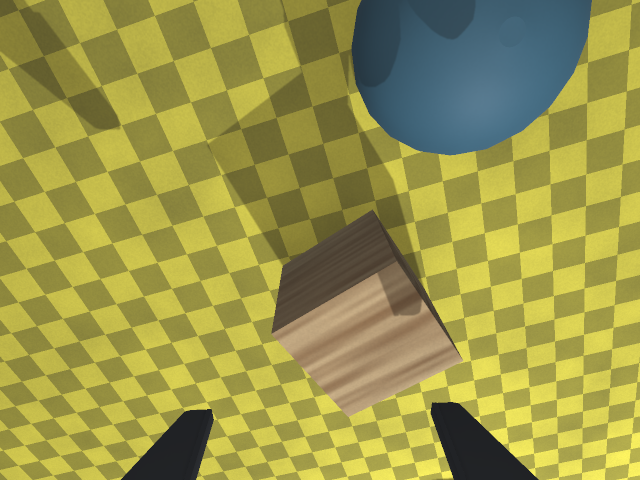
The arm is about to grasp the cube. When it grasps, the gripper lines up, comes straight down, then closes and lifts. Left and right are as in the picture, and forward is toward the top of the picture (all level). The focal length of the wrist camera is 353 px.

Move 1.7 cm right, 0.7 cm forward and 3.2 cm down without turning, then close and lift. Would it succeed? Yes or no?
Yes

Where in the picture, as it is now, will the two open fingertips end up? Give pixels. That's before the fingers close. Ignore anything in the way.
(279, 322) and (451, 317)

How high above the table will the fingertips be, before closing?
3.2 cm
